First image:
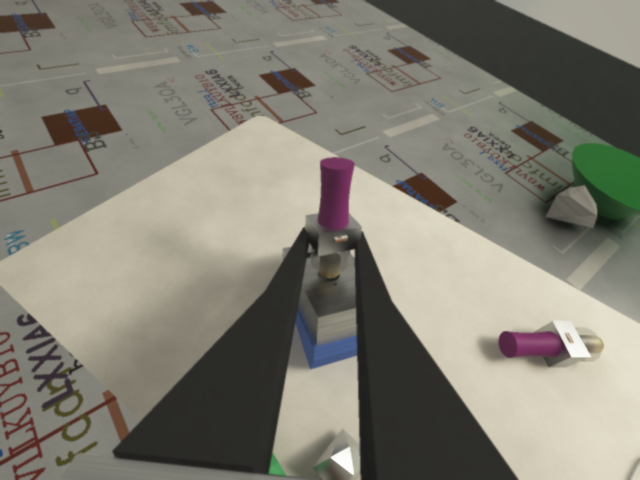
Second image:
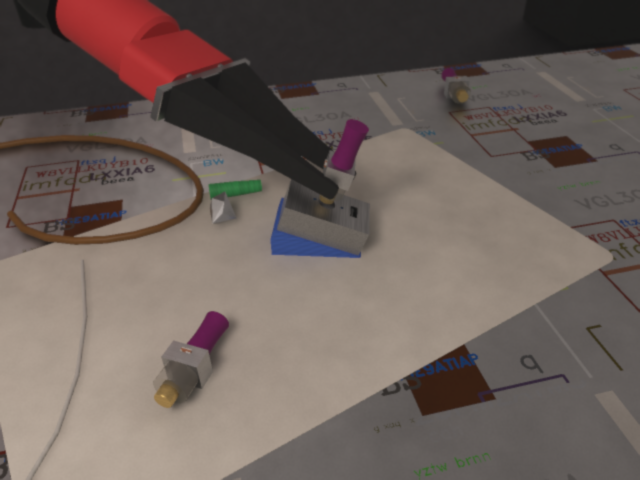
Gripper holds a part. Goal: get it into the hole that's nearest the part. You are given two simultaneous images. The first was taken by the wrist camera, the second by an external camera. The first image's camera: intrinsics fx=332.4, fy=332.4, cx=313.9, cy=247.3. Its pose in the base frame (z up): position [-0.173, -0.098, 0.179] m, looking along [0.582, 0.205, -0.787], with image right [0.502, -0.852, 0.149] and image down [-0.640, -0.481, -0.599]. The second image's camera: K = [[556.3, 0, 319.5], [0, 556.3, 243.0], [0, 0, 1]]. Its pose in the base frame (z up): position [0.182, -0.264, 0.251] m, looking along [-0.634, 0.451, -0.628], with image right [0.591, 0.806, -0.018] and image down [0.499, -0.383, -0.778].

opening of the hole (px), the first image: x=328, y=274
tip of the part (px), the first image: x=329, y=272
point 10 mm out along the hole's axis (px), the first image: x=329, y=259
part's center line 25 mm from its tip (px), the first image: x=332, y=232
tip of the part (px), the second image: x=326, y=199
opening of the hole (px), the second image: x=327, y=203
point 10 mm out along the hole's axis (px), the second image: x=331, y=192
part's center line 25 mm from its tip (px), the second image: x=338, y=170
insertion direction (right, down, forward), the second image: [-0.32, 0.72, 0.62]
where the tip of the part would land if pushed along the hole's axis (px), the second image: x=325, y=202
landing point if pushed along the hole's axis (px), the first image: x=329, y=275
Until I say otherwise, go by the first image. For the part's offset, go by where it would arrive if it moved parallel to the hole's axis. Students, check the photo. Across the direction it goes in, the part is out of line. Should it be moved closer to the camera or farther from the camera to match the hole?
Farther
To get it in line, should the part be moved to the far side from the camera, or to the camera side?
To the far side from the camera, 1 mm.
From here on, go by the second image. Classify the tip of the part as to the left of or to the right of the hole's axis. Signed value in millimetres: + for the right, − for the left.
-1
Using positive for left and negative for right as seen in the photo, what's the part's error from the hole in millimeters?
+1 mm
